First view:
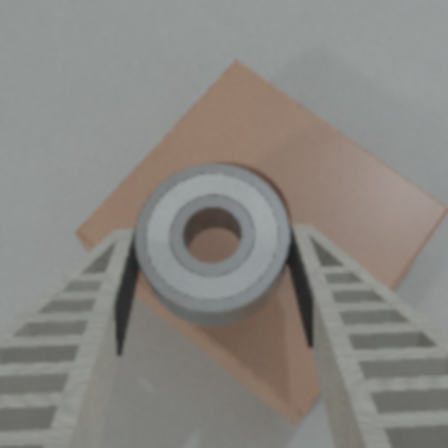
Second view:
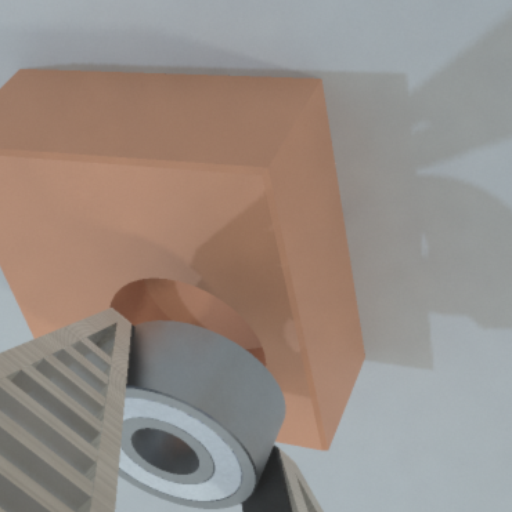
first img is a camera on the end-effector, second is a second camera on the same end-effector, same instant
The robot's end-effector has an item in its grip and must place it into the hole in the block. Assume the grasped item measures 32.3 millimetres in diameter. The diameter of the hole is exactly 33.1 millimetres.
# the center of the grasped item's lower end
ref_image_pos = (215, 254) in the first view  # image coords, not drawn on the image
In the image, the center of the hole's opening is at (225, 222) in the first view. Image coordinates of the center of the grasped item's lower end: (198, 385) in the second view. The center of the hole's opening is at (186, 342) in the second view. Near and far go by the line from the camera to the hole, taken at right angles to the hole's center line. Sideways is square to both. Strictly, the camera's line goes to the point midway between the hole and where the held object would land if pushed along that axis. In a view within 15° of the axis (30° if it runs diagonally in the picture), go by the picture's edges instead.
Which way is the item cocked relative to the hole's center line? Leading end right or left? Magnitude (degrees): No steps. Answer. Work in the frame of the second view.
Left, 1.5 degrees
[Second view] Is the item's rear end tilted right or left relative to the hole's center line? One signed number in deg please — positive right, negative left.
1.5
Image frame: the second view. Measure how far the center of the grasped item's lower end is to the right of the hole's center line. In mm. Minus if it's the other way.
5.9
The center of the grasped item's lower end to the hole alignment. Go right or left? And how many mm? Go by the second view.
Left, 5.9 mm
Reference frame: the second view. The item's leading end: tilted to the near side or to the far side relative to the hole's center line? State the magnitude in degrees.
Near side, 0.6 degrees
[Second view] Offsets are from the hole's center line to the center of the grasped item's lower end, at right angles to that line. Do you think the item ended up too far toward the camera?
Yes
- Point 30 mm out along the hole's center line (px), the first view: (224, 178)
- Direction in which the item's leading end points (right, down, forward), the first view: [-0.03, 0.40, 0.91]
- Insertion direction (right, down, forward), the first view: [-0.05, 0.40, 0.91]
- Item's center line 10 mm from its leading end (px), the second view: (176, 430)
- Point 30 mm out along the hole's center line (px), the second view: (115, 463)
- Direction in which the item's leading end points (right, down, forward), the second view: [0.33, -0.68, 0.66]
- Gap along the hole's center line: 14.9 mm
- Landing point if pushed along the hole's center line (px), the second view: (230, 326)
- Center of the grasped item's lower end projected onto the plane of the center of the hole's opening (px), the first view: (217, 271)
